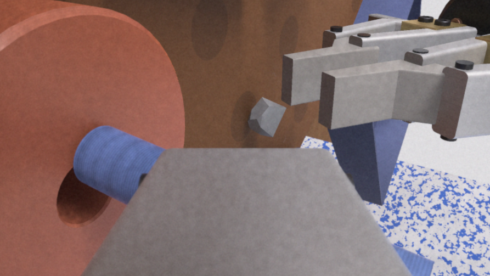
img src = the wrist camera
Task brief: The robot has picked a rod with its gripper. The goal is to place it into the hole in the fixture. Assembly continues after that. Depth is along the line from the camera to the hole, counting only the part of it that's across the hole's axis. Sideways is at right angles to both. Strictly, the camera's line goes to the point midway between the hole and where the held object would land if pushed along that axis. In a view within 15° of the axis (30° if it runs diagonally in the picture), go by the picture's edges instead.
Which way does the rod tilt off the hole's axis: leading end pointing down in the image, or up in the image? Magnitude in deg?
4 degrees up
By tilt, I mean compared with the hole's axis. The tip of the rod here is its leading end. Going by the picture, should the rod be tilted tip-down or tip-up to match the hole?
tip-down
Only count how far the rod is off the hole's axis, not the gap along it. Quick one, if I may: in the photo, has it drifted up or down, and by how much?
Up, 8.8 mm
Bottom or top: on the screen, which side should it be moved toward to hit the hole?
bottom
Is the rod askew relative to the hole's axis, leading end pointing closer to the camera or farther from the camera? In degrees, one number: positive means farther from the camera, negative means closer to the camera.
-1
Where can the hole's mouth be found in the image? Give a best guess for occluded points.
(88, 191)
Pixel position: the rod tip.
(99, 154)
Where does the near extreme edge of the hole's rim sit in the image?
(63, 183)
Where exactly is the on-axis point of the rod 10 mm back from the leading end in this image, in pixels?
(130, 169)
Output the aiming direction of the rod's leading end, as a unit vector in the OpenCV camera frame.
[-0.85, -0.30, 0.42]
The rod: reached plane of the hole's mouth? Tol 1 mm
yes
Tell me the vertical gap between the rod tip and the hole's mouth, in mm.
0.7
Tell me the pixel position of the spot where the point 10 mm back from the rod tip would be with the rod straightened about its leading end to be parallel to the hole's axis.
(131, 166)
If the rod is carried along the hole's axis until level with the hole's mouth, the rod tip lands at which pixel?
(97, 154)
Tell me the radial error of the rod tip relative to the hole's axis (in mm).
9.2
